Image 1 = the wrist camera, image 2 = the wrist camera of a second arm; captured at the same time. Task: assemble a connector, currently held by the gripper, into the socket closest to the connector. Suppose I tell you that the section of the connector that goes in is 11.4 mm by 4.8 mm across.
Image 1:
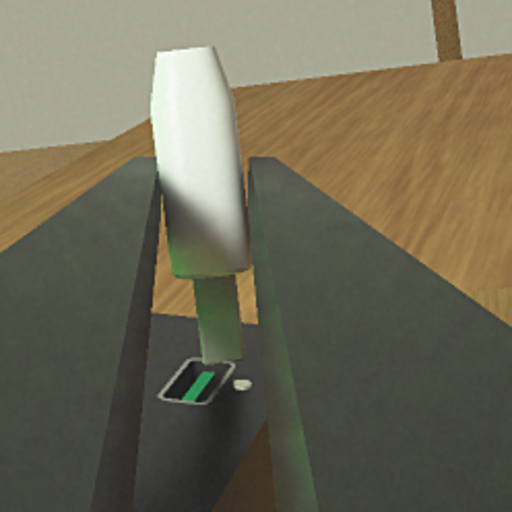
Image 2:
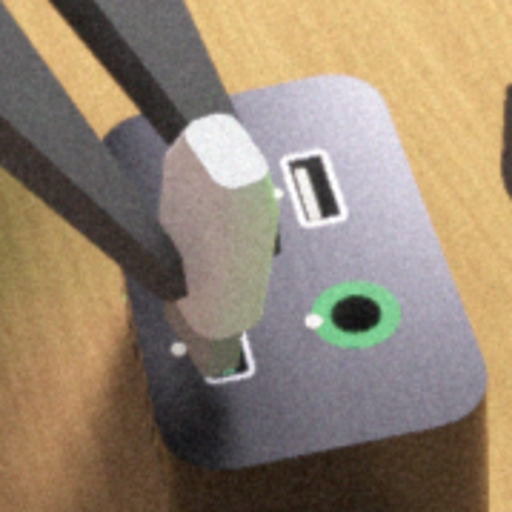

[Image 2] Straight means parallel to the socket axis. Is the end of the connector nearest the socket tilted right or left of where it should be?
left
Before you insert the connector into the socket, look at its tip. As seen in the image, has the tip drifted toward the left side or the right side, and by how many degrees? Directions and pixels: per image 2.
The left side, 10 degrees
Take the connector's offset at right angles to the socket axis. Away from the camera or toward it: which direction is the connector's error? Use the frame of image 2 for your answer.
Toward the camera.
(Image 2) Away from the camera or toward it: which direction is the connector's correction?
Away from the camera.
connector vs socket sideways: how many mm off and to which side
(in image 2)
2.5 mm, left
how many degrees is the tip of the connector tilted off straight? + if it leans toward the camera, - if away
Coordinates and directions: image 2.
-6°
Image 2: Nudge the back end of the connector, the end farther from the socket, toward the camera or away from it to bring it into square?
Away from it
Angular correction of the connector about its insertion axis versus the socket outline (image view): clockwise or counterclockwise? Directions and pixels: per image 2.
clockwise
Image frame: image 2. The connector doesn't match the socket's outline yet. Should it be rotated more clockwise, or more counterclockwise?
It should be rotated more clockwise.
